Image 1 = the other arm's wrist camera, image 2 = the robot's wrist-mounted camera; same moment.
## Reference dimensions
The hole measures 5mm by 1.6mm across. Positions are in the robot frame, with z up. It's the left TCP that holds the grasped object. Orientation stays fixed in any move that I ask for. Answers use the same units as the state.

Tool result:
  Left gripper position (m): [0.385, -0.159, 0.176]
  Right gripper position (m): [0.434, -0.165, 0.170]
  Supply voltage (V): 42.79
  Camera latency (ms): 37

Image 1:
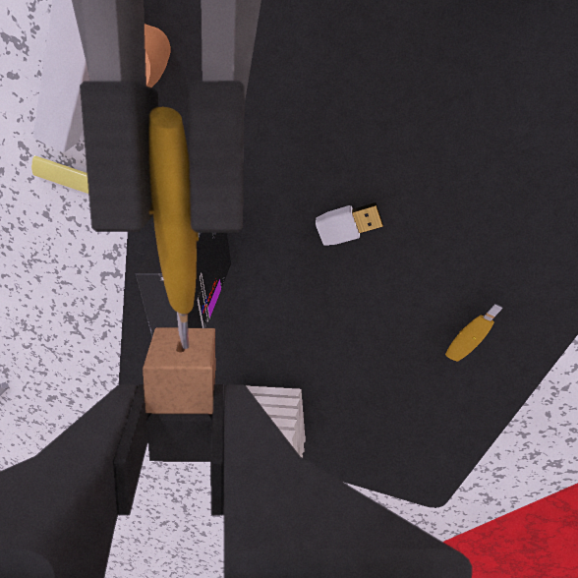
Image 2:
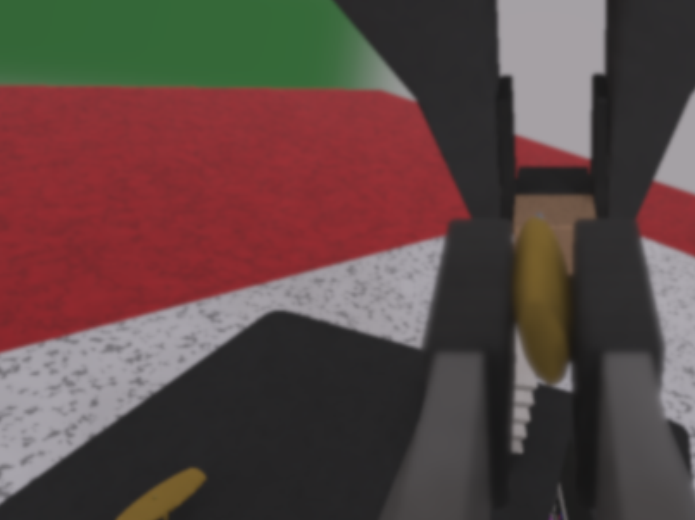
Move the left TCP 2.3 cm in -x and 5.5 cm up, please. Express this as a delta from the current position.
[-0.023, 0.000, 0.055]
